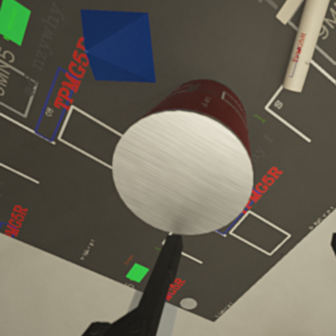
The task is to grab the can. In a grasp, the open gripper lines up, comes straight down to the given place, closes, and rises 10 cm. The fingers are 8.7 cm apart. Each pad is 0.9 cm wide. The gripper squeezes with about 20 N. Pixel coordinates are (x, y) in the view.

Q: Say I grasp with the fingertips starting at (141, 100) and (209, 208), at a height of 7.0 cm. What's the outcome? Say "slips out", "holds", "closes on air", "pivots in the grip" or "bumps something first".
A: holds
